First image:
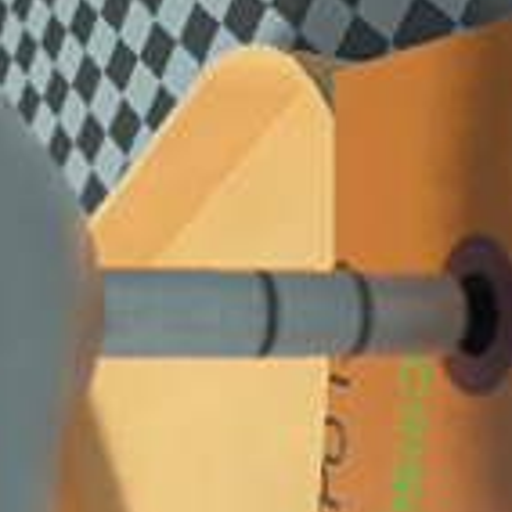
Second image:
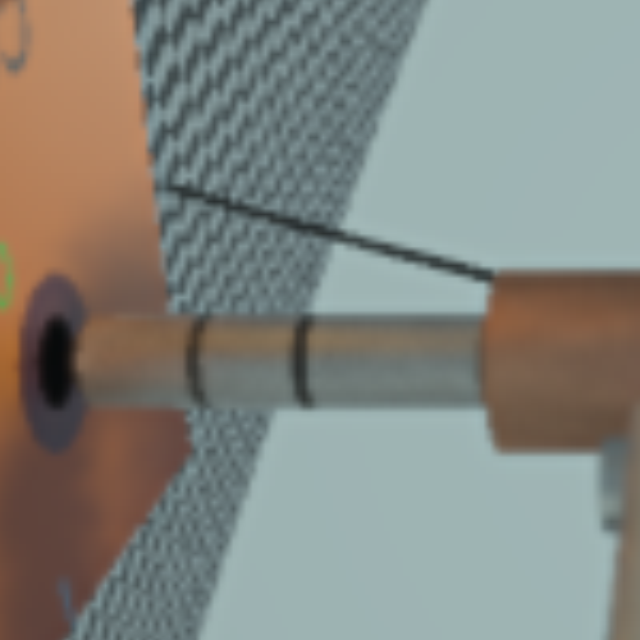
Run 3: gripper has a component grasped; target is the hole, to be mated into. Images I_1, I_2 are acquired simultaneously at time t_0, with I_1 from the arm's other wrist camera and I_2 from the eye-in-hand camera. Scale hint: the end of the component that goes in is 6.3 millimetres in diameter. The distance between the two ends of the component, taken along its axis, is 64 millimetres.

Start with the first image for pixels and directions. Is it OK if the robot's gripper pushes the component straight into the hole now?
Yes. It's lined up and straight, so guide it straight in.
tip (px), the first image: [451, 314]
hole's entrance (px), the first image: [474, 314]
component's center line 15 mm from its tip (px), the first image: [280, 313]
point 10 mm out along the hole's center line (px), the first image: [367, 313]
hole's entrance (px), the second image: [56, 362]
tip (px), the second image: [84, 361]
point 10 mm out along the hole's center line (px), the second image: [186, 363]
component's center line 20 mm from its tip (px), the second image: [355, 361]
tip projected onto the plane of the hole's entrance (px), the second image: [56, 361]
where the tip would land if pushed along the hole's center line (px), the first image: [474, 314]
